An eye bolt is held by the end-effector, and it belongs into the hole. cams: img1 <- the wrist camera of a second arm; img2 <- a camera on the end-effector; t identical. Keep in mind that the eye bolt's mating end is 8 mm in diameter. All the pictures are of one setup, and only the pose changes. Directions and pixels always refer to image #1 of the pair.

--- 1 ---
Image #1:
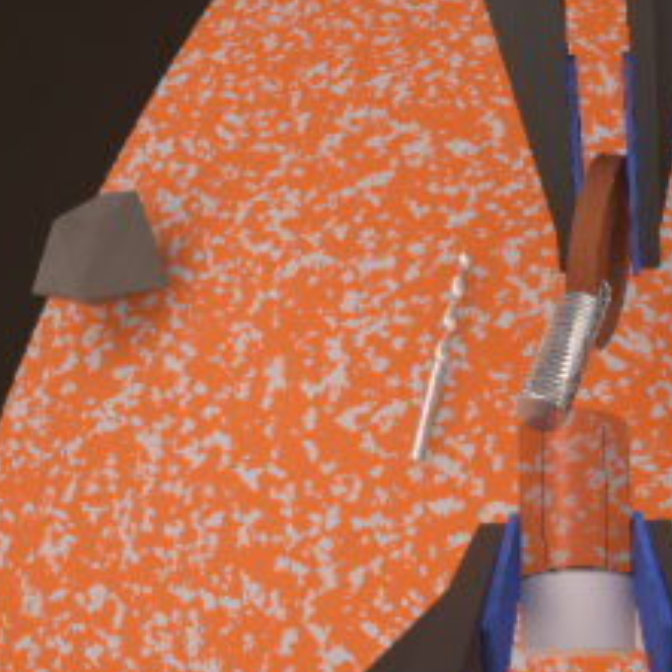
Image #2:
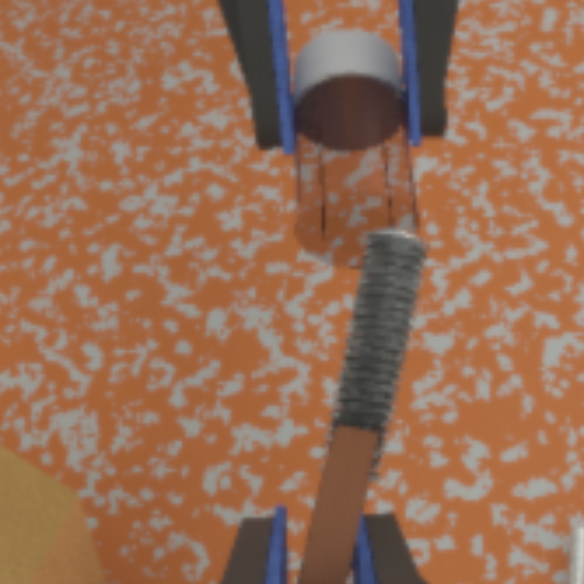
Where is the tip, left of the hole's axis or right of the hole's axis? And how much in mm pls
Left, 4.8 mm

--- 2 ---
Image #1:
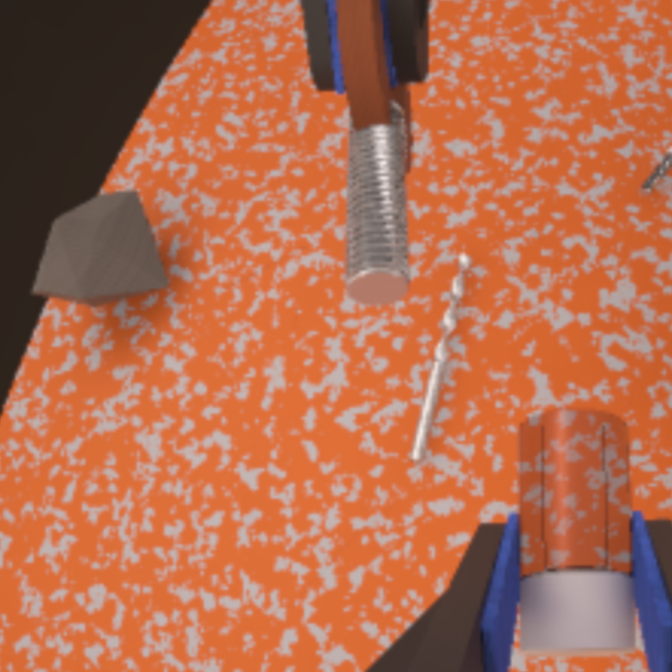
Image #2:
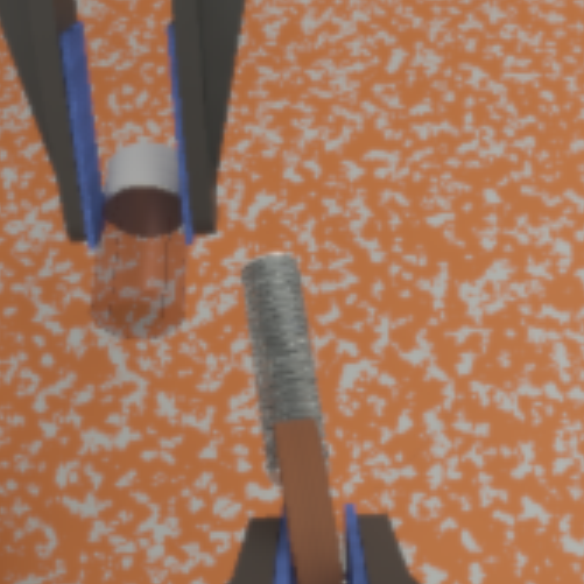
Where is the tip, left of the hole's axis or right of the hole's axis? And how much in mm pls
Left, 25.8 mm
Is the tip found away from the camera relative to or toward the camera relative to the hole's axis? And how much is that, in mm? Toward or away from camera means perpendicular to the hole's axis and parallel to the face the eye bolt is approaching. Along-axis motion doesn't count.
Toward, 22.1 mm

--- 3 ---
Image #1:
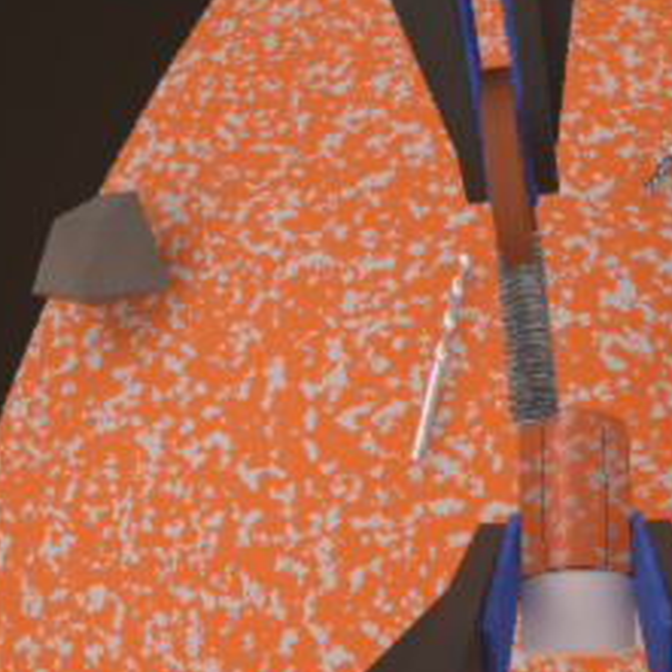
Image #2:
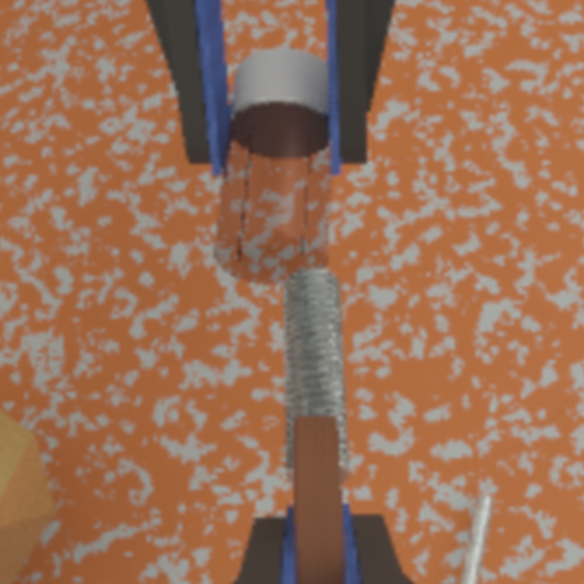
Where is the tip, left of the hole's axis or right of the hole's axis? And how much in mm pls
Left, 5.3 mm
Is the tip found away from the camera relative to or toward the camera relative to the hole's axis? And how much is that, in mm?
Away, 4.1 mm

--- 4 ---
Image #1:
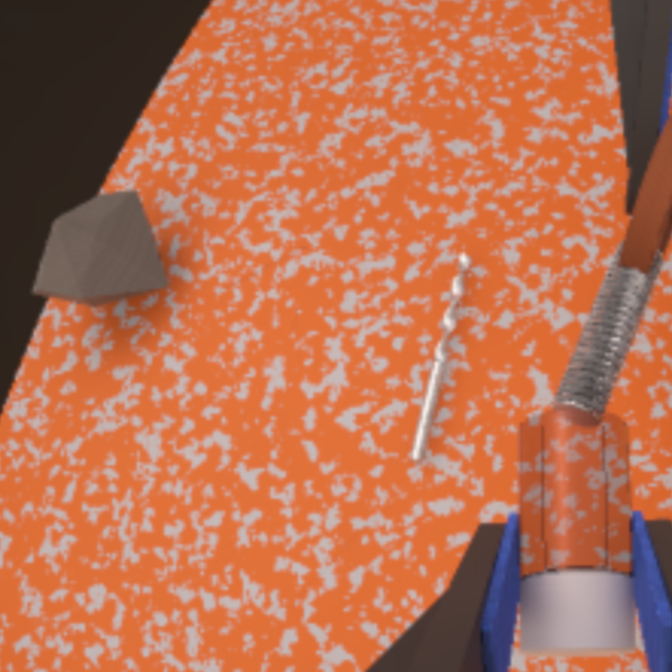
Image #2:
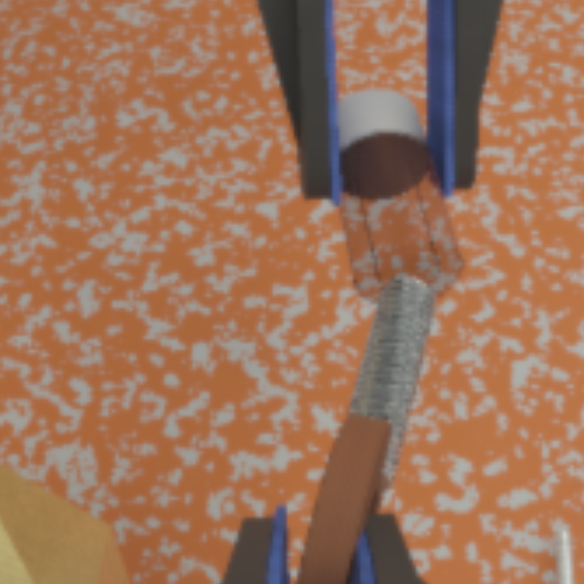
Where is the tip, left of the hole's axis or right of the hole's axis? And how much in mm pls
Right, 0.3 mm
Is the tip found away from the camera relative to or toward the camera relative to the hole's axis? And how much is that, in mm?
Away, 1.3 mm

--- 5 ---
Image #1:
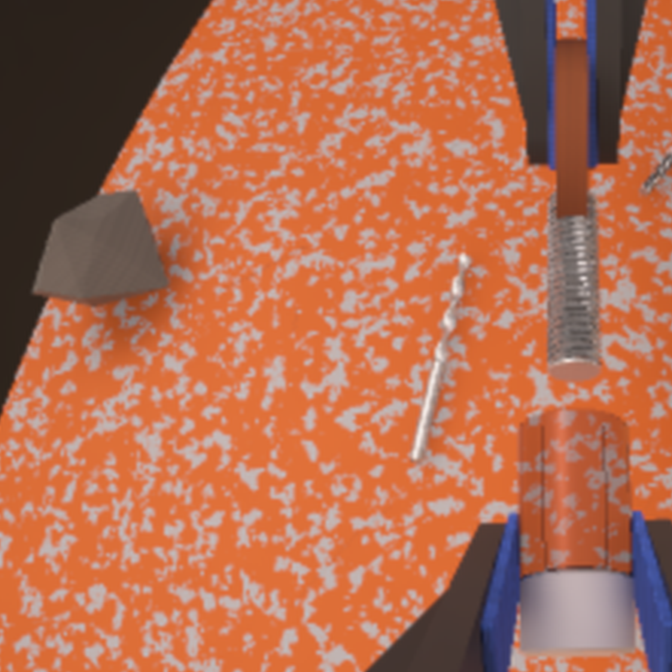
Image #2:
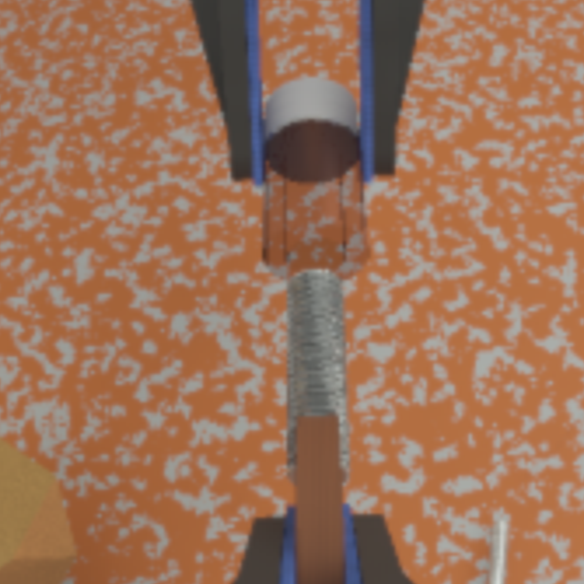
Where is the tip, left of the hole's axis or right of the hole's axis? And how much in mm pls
Right, 0.3 mm
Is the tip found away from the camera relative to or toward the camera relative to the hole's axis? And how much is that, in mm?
Toward, 2.5 mm
